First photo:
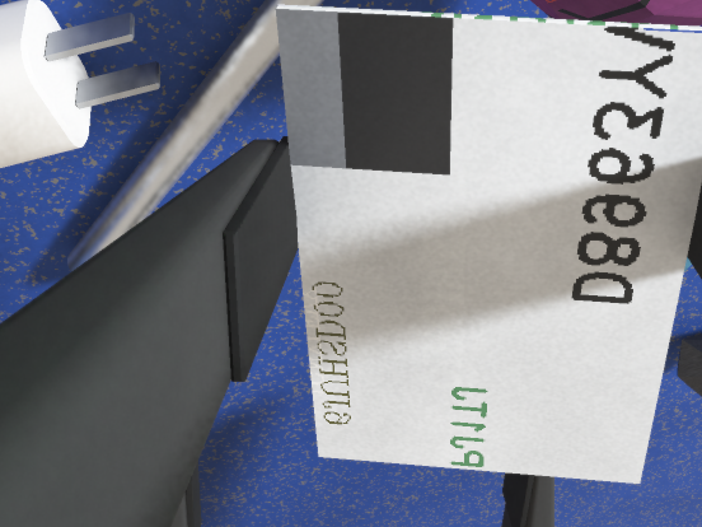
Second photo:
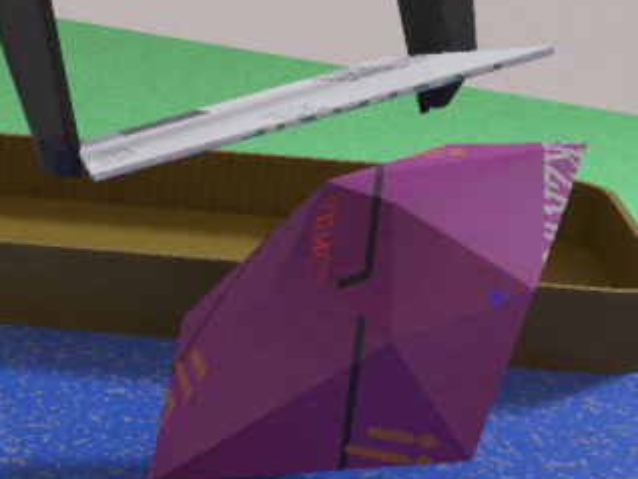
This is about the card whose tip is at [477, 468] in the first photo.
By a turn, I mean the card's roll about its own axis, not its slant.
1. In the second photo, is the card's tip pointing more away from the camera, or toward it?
Toward
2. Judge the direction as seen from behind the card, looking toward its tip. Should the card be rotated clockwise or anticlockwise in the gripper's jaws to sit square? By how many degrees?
Anticlockwise, 4.9 degrees
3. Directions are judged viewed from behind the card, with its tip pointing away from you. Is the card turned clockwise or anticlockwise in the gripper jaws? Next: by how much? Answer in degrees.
Clockwise, 4.9 degrees
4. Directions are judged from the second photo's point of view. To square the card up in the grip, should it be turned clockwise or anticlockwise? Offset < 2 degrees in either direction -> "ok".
Clockwise
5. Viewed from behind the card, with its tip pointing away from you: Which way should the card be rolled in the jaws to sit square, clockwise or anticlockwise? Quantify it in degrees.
Anticlockwise, 4.9 degrees
